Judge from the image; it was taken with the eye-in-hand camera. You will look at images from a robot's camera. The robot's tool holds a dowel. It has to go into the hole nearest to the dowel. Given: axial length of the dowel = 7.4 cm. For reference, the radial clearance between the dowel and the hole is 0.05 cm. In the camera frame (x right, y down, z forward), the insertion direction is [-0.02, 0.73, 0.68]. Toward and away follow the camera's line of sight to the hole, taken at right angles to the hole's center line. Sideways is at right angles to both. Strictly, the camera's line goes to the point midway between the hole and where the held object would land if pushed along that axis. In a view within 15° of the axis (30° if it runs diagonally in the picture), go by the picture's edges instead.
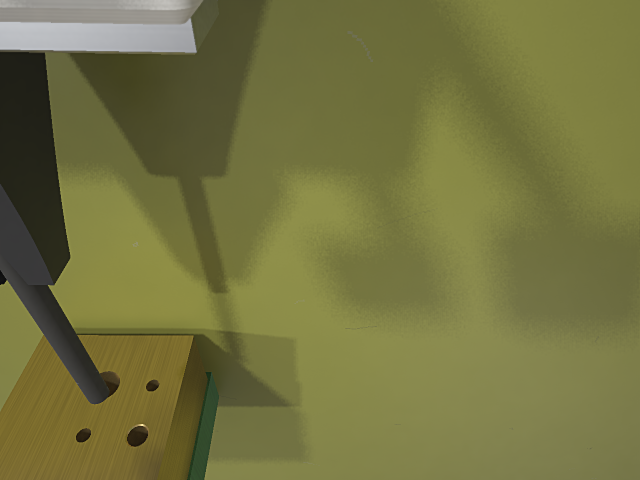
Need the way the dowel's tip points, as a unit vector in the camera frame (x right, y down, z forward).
[-0.02, 0.76, 0.65]
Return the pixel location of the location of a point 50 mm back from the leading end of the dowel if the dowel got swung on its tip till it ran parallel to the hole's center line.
x=32, y=301
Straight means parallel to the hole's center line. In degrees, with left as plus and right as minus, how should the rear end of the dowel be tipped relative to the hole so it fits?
+2°
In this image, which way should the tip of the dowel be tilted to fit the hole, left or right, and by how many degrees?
Right, 2 degrees
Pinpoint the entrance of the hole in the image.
x=137, y=435
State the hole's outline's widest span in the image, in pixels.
24 px
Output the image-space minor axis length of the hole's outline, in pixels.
17 px
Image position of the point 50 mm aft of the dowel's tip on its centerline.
x=36, y=295
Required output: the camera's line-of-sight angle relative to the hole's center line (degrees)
30°
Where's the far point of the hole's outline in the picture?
x=132, y=428
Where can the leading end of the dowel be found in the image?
x=99, y=396
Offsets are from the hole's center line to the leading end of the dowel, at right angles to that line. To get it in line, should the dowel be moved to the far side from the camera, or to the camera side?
To the camera side, 3.6 mm.
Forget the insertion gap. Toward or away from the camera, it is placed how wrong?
Too far away from the camera
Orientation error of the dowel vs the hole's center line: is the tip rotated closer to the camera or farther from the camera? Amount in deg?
Closer, 1°
